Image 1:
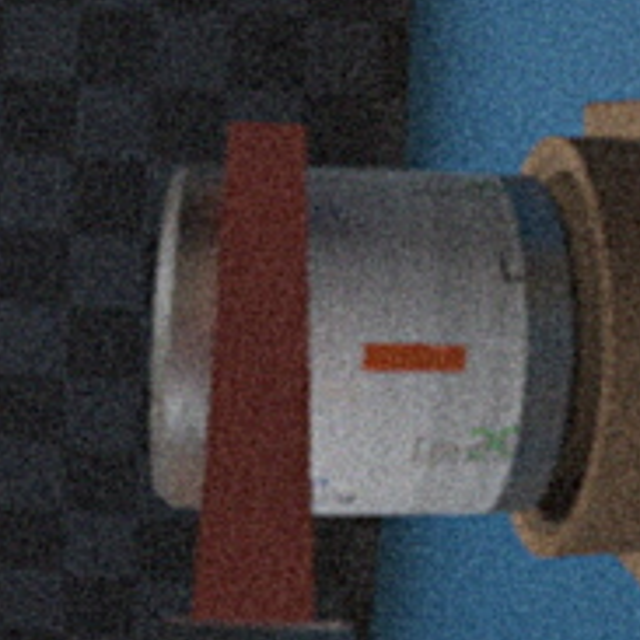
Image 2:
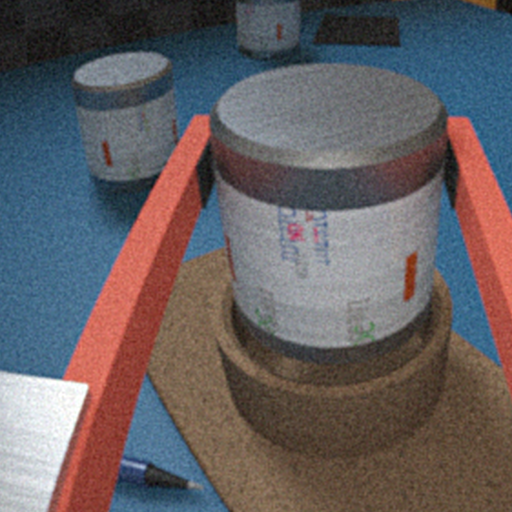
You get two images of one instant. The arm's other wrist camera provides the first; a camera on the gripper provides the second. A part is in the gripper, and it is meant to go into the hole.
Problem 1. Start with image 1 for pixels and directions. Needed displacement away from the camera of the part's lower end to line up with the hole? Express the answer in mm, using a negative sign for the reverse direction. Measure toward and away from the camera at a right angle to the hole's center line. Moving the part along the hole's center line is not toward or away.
0.5
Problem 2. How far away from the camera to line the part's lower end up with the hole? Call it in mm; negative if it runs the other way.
0.5
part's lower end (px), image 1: (534, 343)
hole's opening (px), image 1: (541, 346)
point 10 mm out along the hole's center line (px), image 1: (474, 346)
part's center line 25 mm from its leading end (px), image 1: (363, 341)
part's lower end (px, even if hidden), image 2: (333, 296)
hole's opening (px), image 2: (331, 299)
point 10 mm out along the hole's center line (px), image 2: (329, 269)
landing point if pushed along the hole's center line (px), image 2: (333, 299)
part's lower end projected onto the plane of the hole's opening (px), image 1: (542, 343)
